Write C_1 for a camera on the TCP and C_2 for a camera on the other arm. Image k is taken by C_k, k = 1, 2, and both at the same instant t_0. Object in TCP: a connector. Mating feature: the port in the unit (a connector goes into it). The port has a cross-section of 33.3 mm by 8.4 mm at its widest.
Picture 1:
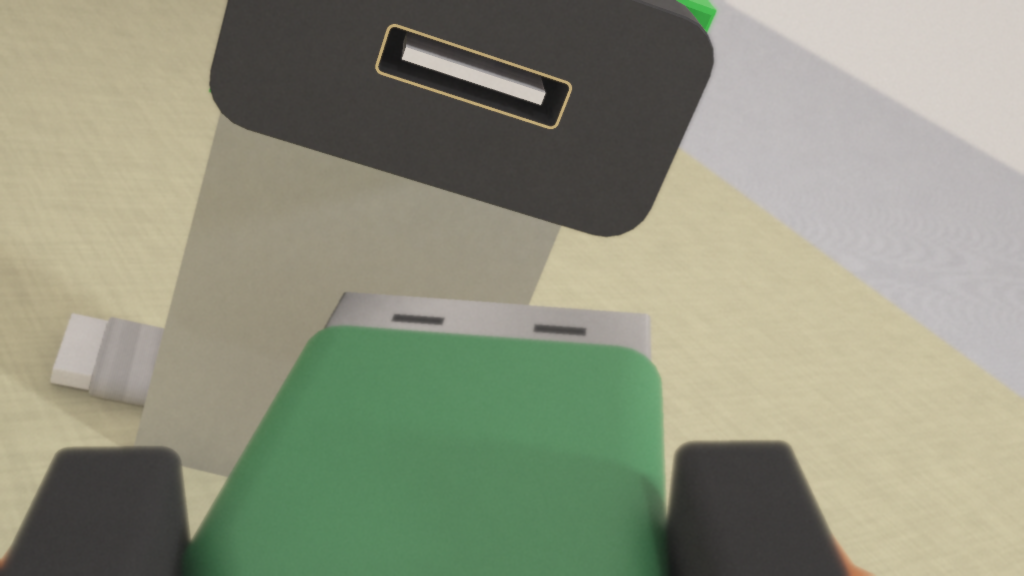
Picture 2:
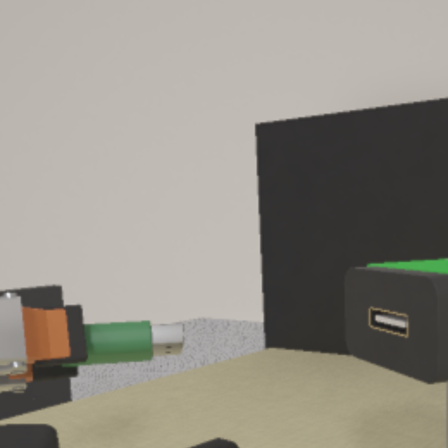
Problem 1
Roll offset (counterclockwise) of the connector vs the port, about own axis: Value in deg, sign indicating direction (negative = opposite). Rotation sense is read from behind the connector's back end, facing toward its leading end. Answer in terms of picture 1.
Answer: 18.0

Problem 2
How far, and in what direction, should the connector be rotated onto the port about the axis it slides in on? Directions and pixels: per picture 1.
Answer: 18.0 degrees clockwise

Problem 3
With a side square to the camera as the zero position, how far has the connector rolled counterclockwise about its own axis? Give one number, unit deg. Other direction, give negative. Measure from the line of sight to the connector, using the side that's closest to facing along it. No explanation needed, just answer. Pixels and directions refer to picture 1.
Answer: 11.6

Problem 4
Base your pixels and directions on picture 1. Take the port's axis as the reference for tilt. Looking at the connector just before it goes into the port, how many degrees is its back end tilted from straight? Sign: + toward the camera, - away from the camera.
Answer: +4.7°

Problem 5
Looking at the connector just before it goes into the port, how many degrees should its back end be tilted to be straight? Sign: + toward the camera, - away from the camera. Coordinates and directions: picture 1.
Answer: -4.7°

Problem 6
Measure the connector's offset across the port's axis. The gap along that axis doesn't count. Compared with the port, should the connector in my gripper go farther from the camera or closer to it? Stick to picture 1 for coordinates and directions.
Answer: It should go farther from the camera.

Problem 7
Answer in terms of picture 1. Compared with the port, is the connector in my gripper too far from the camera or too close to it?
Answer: It's too close to the camera.

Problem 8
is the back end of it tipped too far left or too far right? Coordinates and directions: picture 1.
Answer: left
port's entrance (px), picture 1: x=474, y=77
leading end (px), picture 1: x=494, y=334
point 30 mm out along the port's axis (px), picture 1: x=481, y=137
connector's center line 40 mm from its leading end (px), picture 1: x=432, y=569
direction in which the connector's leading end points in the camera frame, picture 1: [0.10, -0.40, 0.91]
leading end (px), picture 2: x=182, y=339
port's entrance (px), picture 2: x=388, y=321
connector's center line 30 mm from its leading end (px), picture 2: x=103, y=344
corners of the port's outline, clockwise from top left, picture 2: x=370, y=308, x=407, y=316, x=407, y=335, x=370, y=326
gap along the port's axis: 92.6 mm
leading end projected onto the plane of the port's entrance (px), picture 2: x=386, y=319
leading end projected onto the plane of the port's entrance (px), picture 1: x=468, y=71

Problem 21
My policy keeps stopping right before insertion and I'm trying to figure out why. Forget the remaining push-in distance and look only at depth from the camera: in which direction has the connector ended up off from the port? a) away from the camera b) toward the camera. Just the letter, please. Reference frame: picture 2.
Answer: a

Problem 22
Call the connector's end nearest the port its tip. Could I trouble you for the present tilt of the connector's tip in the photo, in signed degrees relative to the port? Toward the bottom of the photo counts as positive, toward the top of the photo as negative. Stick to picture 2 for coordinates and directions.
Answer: +2.1°

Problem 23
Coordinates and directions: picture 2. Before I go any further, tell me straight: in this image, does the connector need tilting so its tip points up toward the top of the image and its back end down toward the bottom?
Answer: Yes
